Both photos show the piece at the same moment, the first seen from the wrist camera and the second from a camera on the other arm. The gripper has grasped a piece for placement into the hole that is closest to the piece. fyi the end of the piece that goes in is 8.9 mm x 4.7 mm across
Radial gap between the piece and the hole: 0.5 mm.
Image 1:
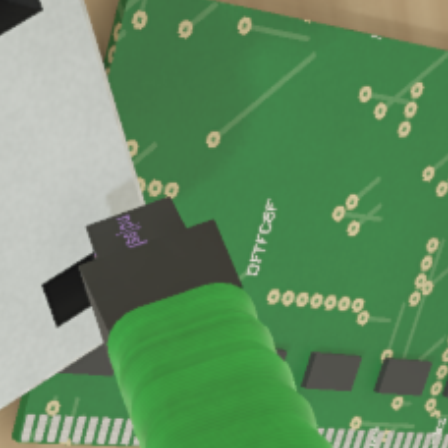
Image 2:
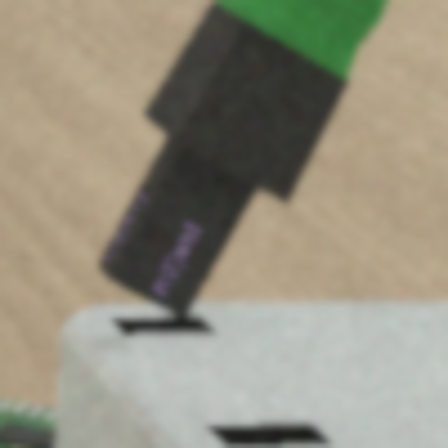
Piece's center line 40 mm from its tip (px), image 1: (224, 437)
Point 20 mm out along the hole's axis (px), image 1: (204, 338)
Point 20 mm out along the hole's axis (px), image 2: (180, 121)
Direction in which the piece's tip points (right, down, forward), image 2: [-0.49, 0.81, 0.31]
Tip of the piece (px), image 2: (140, 293)
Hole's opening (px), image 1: (85, 283)
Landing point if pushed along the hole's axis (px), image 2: (136, 343)
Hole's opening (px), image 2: (163, 325)

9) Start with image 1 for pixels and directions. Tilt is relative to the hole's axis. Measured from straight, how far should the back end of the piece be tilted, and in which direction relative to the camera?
18°, away from the camera
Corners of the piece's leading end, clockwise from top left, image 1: (87, 225), (167, 196), (178, 234), (98, 262)
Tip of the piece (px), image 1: (132, 229)
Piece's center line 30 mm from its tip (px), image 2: (300, 5)
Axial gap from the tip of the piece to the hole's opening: 5.0 mm
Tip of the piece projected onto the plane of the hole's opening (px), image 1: (105, 218)
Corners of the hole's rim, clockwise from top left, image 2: (107, 317), (201, 316), (219, 333), (123, 335)

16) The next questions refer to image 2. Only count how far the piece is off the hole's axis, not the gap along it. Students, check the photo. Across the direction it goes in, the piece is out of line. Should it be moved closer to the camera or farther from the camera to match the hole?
Farther

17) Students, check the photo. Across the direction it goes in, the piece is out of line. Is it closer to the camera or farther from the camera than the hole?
Closer

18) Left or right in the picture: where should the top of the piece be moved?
Left

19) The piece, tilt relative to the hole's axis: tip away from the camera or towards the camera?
Towards

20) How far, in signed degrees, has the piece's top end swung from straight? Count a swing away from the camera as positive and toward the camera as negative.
+7°
